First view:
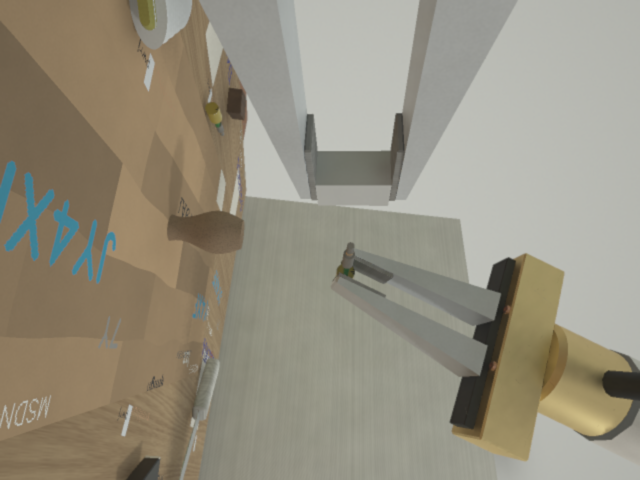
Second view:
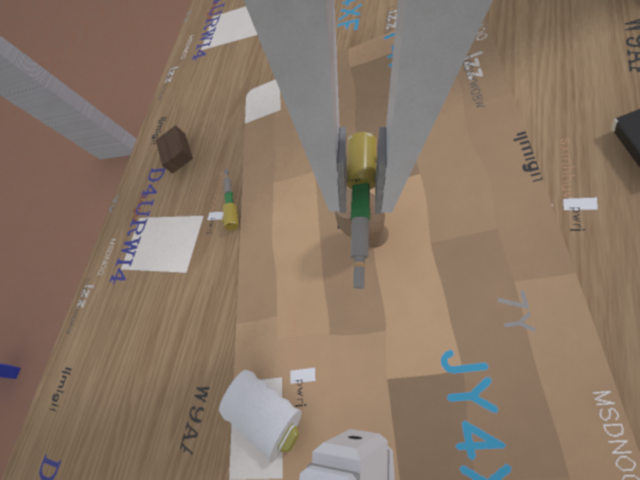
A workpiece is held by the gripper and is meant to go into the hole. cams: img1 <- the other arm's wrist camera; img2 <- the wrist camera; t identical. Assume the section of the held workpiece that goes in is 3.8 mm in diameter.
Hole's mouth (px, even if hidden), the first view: (351, 193)
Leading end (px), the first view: (350, 245)
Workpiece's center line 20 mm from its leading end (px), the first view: (347, 260)
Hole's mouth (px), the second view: (355, 437)
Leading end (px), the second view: (358, 287)
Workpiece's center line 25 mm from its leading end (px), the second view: (360, 220)
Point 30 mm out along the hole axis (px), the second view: (357, 341)
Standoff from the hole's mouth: 48 mm
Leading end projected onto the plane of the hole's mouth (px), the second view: (355, 437)
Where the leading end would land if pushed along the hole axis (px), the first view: (351, 193)
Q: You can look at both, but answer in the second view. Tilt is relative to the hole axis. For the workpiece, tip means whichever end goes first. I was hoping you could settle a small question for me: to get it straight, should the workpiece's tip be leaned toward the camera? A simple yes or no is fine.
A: No
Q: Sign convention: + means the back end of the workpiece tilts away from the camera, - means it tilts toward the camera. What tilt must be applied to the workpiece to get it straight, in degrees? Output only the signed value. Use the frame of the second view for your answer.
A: -4.7
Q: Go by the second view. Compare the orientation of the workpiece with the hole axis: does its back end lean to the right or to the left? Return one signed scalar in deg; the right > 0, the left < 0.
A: -0.2
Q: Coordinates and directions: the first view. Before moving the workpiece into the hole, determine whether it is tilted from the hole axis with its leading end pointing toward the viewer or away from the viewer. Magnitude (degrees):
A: Toward, 1.9°
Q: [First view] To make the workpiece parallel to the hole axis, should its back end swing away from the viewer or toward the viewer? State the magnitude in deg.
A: Toward, 1.9°
